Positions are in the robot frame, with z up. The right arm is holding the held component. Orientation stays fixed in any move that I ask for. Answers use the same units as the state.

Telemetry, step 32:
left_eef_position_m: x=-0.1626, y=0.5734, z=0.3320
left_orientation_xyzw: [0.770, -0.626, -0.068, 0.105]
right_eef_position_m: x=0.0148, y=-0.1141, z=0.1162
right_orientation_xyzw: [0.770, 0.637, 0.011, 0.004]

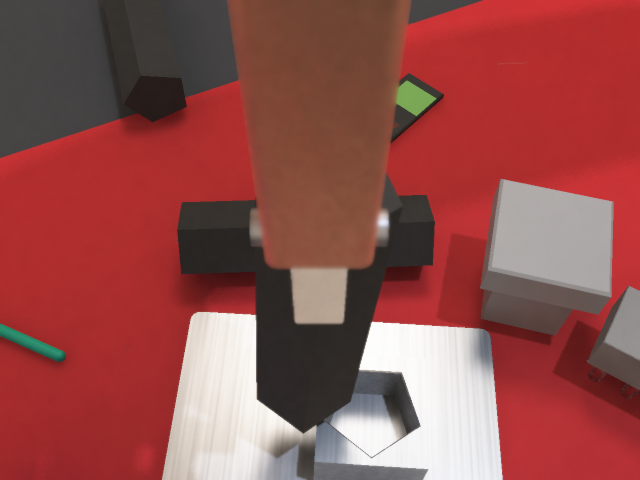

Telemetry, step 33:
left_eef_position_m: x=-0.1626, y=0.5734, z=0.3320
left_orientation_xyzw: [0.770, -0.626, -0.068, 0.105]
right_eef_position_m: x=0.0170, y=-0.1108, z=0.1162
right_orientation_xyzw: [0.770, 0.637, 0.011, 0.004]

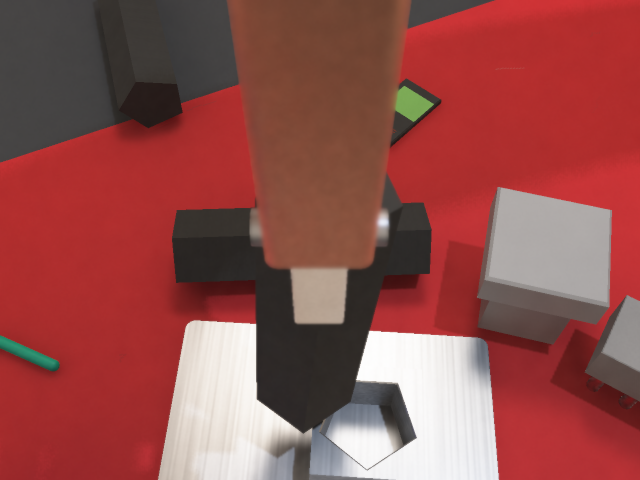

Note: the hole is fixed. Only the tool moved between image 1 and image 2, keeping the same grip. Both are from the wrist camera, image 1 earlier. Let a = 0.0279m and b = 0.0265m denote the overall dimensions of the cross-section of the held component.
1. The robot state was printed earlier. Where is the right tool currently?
x=0.0170, y=-0.1108, z=0.1162
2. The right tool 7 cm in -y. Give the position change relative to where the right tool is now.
x=0.0000, y=-0.0700, z=0.0000
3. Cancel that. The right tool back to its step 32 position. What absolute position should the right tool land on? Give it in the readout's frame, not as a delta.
x=0.0148, y=-0.1141, z=0.1162
